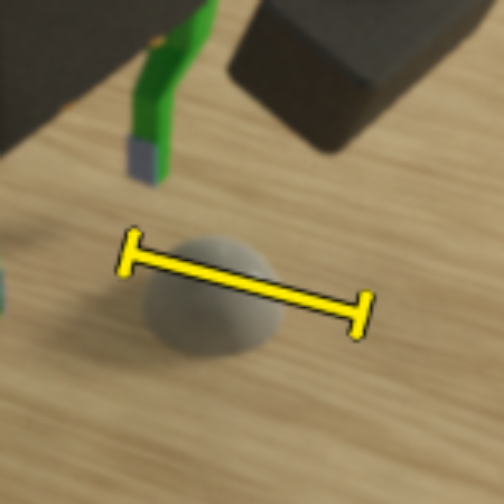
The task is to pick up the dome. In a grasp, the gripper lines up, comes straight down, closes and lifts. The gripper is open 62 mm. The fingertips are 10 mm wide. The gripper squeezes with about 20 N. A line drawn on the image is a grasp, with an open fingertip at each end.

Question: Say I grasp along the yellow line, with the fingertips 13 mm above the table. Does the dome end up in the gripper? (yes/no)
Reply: no
